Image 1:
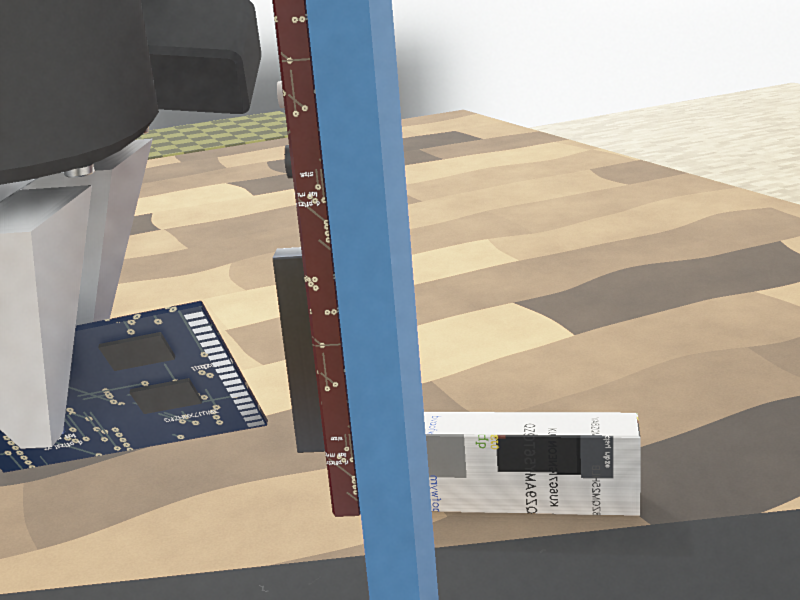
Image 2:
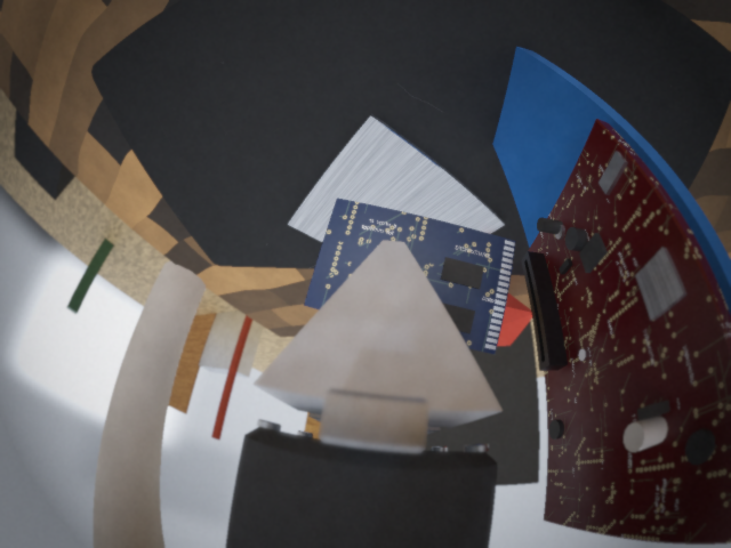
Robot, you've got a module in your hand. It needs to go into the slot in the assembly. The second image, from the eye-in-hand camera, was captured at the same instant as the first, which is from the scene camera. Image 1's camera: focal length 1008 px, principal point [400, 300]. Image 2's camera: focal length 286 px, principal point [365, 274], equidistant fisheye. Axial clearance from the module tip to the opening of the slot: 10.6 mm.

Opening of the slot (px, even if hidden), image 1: [287, 353]
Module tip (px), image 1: [236, 366]
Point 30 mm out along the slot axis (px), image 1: [138, 361]
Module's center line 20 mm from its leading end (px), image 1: [143, 384]
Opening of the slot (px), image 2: [535, 306]
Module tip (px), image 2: [506, 296]
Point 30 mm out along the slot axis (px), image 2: [449, 299]
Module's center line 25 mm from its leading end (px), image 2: [433, 277]
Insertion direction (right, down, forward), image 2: [0.99, 0.09, -0.09]
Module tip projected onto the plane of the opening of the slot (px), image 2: [534, 298]
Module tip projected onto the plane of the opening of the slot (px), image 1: [289, 363]

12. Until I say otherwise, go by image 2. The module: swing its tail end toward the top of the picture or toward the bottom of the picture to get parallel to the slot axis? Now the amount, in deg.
8.8 degrees down

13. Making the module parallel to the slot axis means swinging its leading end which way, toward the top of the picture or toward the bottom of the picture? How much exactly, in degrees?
8.8 degrees up

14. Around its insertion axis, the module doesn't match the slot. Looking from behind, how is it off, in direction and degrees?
Clockwise by 24.3°

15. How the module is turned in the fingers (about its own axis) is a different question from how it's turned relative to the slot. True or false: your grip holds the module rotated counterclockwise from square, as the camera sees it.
False

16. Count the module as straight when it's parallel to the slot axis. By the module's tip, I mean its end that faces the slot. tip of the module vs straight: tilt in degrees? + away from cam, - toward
-2.8°

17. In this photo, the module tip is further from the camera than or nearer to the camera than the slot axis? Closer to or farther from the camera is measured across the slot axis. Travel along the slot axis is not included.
Further

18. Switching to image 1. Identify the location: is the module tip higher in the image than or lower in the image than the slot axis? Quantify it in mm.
2.1 mm lower

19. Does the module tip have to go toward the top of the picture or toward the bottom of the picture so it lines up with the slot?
Up
